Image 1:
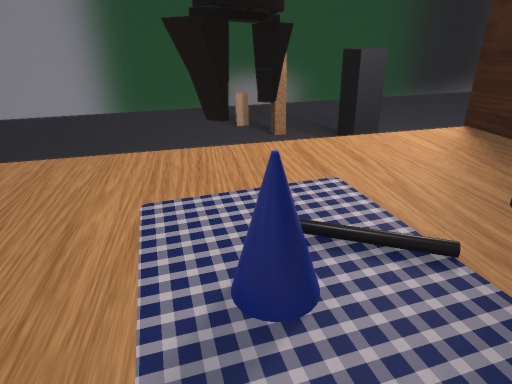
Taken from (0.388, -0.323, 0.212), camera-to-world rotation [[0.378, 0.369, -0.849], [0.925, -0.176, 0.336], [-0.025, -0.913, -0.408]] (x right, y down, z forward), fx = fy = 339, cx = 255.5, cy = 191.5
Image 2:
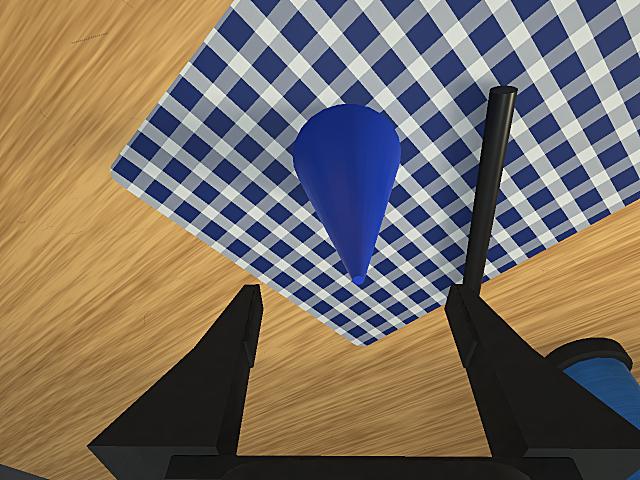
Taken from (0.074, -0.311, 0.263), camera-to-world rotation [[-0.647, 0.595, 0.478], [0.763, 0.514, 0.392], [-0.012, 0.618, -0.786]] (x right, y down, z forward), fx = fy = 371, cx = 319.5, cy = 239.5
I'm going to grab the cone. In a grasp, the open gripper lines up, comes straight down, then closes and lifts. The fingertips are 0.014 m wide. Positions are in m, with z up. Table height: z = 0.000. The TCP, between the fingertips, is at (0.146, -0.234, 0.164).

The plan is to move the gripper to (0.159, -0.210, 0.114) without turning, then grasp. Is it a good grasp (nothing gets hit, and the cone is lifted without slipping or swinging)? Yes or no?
Yes

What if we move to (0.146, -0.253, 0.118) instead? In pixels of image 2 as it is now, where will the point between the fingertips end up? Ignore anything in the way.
(318, 203)

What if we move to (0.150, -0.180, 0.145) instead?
(426, 322)

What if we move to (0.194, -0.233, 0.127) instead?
(288, 292)

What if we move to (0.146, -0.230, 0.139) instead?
(357, 258)
